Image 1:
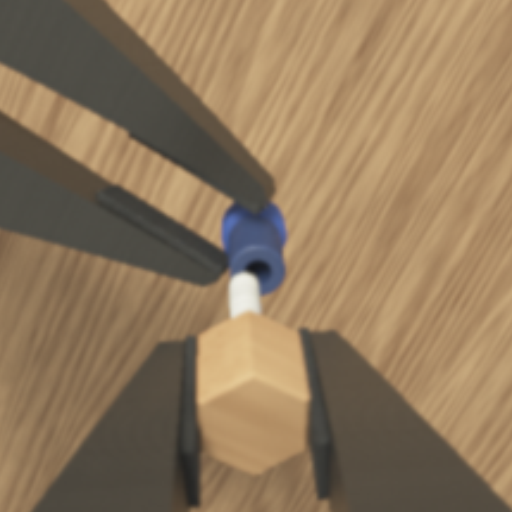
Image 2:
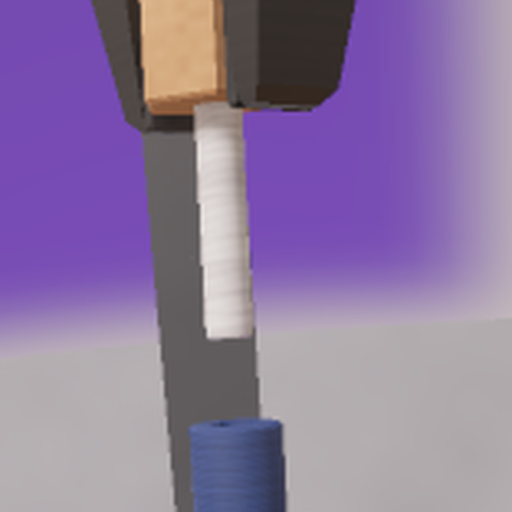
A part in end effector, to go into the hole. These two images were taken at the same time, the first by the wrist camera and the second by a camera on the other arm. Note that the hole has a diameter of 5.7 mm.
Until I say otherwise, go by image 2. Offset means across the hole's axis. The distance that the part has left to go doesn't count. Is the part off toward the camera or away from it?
toward

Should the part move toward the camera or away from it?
away

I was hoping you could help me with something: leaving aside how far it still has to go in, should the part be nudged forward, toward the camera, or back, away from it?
back
